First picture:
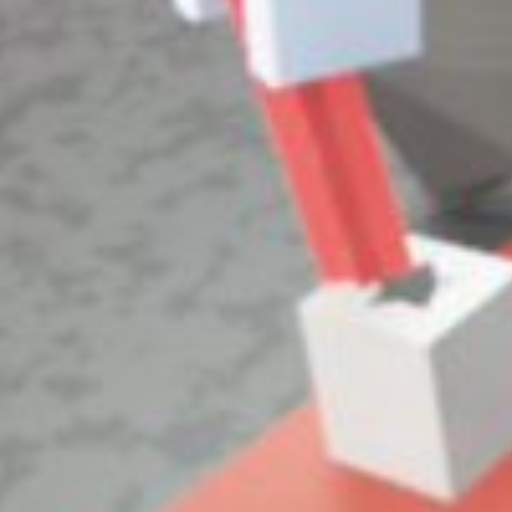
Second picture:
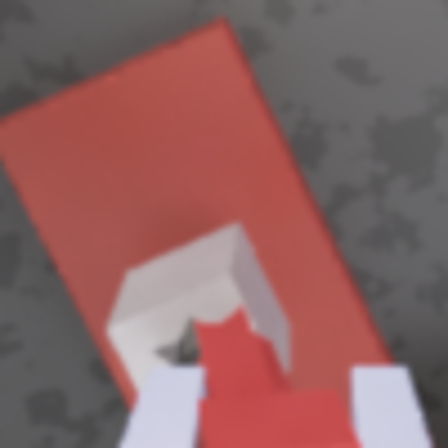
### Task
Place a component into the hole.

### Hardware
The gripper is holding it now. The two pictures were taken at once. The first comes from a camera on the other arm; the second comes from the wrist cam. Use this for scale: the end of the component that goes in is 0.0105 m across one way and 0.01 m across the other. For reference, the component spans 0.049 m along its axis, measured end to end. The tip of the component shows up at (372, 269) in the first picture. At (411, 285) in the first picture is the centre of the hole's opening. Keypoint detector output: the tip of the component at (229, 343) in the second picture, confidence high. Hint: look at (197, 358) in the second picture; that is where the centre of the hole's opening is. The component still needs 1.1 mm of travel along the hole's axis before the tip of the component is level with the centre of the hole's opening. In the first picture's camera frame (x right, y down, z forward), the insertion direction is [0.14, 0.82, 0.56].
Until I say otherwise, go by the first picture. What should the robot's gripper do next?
Tilt the component's tail end 7° right and 7° closer to the camera, pivoting on its tip. Roll it 25° counterclockwise, as seen from its tail end. Move the component 4 mm right and 3 mm closer to the camera. Then guide it straight in.
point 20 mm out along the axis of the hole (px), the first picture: (383, 115)
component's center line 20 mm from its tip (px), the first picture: (317, 96)
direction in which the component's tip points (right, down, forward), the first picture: [0.27, 0.86, 0.44]
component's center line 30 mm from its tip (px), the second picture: (260, 442)
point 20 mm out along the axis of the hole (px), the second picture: (182, 434)
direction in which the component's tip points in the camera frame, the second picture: [-0.16, -0.08, 0.98]
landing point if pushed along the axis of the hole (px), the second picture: (229, 340)
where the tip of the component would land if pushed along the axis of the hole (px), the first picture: (374, 277)
